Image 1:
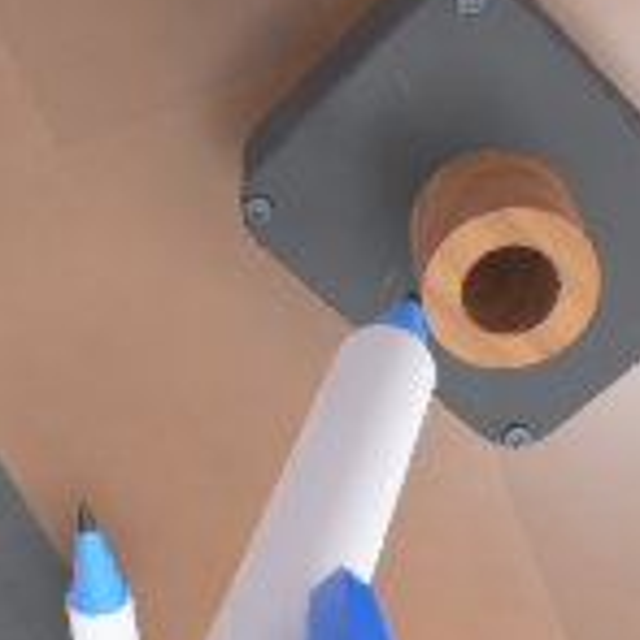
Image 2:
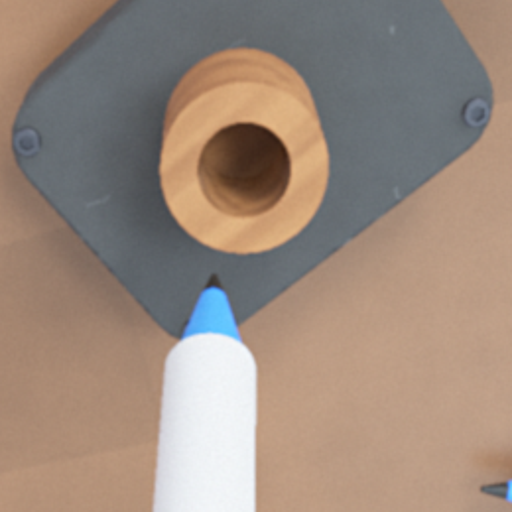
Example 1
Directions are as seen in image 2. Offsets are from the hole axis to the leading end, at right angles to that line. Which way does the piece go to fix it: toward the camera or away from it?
Toward the camera, 15.8 mm.
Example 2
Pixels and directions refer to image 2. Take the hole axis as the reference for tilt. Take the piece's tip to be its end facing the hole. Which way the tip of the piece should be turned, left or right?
It should be turned to the left.
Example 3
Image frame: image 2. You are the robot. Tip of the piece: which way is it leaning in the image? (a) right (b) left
a
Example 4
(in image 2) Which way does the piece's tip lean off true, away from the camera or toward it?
Toward
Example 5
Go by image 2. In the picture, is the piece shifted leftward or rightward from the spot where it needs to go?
It's shifted leftward.
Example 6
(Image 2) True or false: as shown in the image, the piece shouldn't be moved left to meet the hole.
True
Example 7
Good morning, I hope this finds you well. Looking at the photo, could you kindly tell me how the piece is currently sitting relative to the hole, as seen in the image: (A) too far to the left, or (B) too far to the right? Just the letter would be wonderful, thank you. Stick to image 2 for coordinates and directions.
A
